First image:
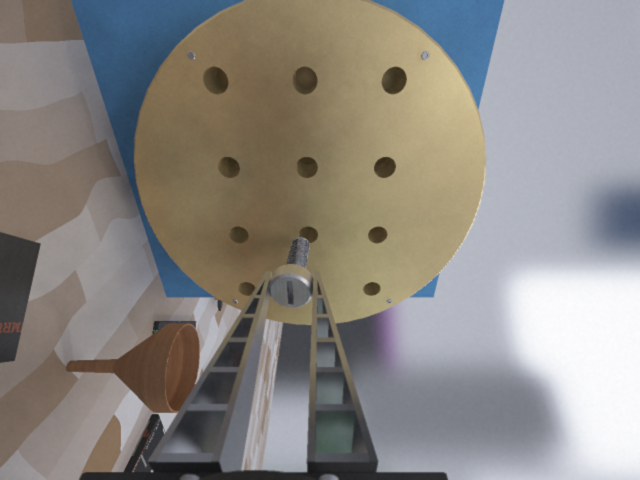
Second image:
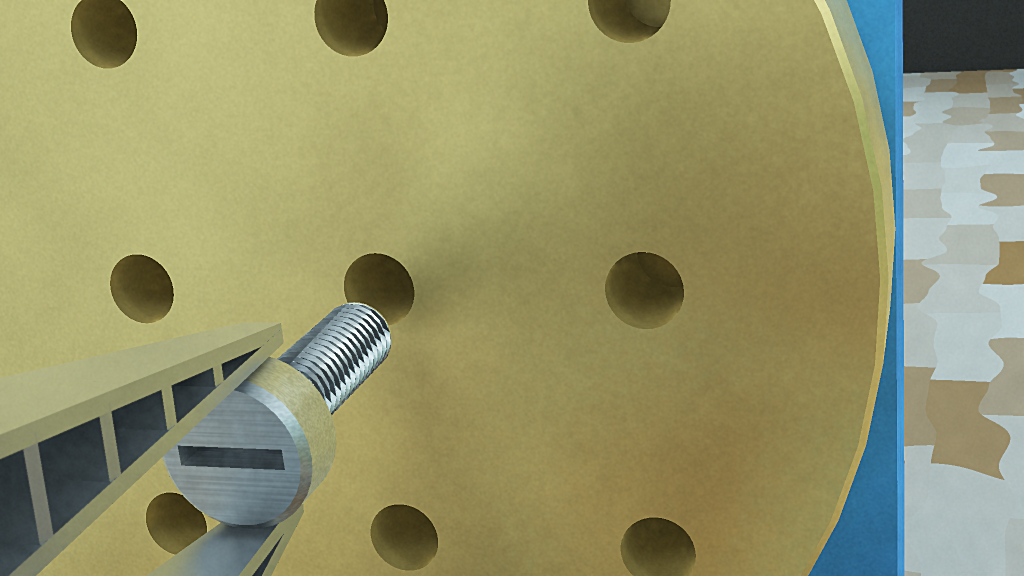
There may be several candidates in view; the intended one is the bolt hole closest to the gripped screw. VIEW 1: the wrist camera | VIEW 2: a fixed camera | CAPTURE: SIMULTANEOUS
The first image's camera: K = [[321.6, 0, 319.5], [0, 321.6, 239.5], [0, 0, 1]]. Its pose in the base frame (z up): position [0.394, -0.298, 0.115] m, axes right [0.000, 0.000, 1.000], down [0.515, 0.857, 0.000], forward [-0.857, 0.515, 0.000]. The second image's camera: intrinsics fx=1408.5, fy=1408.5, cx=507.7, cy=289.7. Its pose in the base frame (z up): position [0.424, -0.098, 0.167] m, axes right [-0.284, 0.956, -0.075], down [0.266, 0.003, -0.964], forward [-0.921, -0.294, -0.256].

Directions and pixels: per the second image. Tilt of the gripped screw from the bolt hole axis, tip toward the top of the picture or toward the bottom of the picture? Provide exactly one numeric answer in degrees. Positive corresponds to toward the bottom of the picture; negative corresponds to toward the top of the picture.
-4
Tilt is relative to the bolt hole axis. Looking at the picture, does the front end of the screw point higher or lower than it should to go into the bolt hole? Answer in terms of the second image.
higher
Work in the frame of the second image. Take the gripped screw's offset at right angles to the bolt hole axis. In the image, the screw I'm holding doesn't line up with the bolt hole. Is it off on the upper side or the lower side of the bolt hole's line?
lower
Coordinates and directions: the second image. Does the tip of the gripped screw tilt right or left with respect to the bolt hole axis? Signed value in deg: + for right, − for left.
0
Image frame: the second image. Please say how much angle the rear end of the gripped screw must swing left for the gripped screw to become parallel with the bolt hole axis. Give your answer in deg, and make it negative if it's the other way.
0
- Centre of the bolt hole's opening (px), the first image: x=308, y=235
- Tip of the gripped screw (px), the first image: x=300, y=244
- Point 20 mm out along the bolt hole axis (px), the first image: x=307, y=251
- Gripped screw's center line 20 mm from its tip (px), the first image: x=296, y=262
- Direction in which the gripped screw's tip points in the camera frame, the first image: [0.07, -0.52, 0.85]
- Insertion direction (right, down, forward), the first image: [0.00, -0.52, 0.86]
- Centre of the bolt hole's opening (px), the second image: x=378, y=289
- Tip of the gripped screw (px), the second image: x=359, y=334
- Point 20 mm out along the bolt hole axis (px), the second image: x=332, y=323
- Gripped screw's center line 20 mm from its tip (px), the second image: x=310, y=381
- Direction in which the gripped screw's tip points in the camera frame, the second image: [0.28, -0.33, 0.90]
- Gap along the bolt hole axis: 11 mm
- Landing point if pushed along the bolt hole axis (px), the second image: x=384, y=314
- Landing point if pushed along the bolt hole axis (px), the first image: x=301, y=235
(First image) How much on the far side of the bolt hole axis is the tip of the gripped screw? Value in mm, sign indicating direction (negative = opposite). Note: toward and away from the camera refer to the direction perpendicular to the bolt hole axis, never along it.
1
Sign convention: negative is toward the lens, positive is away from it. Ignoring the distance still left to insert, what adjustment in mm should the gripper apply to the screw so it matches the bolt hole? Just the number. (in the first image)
-1
